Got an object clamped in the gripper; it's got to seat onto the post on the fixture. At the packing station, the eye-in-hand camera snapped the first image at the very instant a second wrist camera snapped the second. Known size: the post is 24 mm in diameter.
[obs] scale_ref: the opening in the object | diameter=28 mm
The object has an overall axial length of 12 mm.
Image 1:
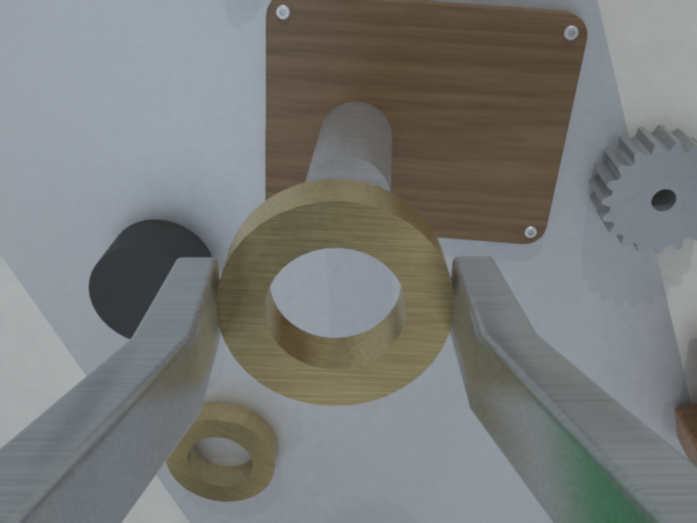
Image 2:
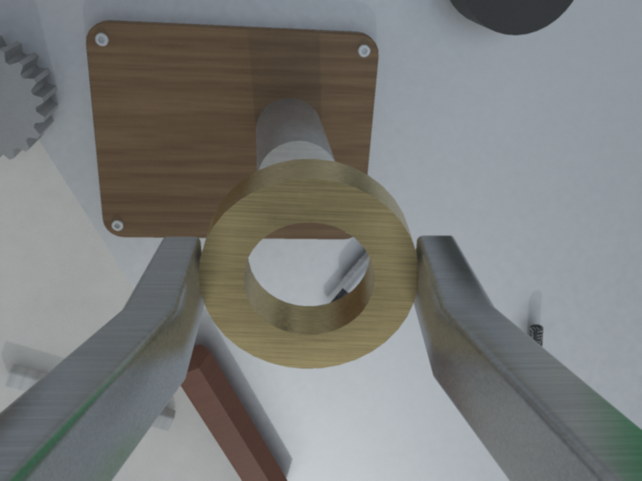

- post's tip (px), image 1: (346, 198)
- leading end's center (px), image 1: (335, 282)
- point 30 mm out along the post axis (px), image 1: (338, 250)
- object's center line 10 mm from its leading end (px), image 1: (335, 306)
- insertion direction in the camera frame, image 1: [0.06, -0.48, 0.88]
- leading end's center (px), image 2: (309, 254)
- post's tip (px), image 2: (298, 180)
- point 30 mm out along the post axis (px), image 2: (306, 222)
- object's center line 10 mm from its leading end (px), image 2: (309, 276)
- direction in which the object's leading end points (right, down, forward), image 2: [-0.02, -0.46, 0.89]
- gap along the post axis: 46.2 mm
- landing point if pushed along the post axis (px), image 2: (296, 183)
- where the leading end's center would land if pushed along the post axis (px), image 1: (348, 195)
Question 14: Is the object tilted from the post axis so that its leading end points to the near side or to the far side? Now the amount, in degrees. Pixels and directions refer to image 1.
far side, 2°
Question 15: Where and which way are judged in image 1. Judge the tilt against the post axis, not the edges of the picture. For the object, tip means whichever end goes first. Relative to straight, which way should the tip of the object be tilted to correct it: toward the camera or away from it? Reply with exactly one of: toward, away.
toward
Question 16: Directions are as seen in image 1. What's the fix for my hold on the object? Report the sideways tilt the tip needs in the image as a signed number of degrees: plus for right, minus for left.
4°
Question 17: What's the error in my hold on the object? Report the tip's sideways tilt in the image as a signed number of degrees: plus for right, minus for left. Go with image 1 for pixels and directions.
-4°
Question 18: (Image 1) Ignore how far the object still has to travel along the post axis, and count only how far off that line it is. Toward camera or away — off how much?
0.9 mm toward the camera.
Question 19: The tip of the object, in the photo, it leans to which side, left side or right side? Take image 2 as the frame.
right
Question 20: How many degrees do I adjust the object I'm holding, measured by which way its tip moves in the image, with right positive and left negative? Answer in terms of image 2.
-5°
